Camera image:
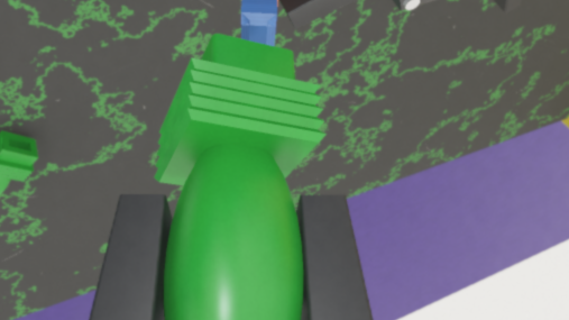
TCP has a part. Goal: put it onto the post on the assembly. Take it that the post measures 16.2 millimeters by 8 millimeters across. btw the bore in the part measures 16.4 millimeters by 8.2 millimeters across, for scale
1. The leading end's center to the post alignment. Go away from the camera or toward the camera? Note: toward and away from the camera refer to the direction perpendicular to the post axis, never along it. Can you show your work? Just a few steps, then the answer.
Leading end at [235, 76], post at [257, 42]
Gap along the axis ≈ 8.3 mm
Pushed straight on, it lands at [237, 47]
Its miss has a component of 6.3 px away from the camera
Scale that way ≈ 2.65 px/mm
Offset = 6.3 / 2.65 = 2.4 mm
Answer: Toward
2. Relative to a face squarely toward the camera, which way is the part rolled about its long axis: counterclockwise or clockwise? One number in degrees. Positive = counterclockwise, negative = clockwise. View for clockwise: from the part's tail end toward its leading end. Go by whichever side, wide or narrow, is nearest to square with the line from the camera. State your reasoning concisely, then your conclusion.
Across its leading end, its midline runs from [196, 68] to [272, 84]
Square to the camera, that would run from [195, 76] to [274, 77]
So it's rolled about 18° clockwise
Answer: -18
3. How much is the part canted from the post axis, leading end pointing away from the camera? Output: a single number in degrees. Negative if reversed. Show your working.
If it were straight, the part would be seen about 55° from end-on
It's seen about 53° from end-on
Its tail end leans 55 - 53 = 2° toward the camera, so its leading end points away from the camera
Answer: 2
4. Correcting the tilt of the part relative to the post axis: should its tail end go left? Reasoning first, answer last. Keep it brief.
Leading end at [235, 76]
30 mm back along its center line: [233, 202]
If it were straight, that would be at [224, 204]
The difference has a component of 8.9 px right
At about 5.21 px/mm, that's 8.9 / 5.21 = 1.7 mm
Its tail end leans asin(1.7 / 30) = 3° that way, so its leading end points left
Answer: Yes
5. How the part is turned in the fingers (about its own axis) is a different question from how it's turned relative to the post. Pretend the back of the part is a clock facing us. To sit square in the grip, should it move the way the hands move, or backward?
It should move backward, 19°.
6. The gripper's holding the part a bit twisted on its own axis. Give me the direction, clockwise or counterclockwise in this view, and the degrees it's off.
Clockwise, 19°
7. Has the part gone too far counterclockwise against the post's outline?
No
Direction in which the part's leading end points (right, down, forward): [0.00, -0.79, 0.61]
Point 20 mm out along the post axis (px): [253, 117]
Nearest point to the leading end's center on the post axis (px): [256, 71]
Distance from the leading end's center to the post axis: 5.2 mm
